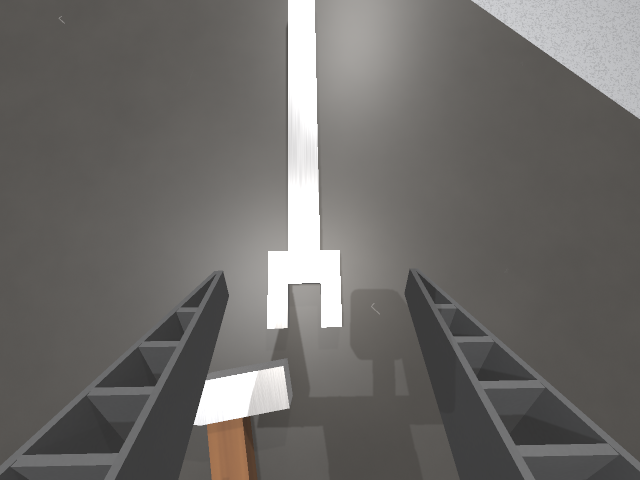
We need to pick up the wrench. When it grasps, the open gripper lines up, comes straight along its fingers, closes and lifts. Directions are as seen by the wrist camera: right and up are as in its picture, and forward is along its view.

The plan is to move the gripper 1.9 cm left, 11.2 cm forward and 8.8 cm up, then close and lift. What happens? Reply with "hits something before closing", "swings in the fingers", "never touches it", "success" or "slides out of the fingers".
success

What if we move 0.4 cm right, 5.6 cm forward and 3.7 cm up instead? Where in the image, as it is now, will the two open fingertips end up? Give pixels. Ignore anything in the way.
[264, 205] and [386, 204]

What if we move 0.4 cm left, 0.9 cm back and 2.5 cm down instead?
[207, 356] and [403, 353]

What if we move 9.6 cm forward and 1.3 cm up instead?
[269, 245] and [367, 244]

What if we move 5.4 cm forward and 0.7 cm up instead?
[256, 256] and [378, 255]

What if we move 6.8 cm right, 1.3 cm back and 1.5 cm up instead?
[410, 245] and [612, 243]

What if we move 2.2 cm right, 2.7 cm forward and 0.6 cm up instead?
[289, 263] and [436, 261]

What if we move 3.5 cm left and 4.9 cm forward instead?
[192, 270] and [319, 269]

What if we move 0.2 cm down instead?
[226, 288] and [407, 286]
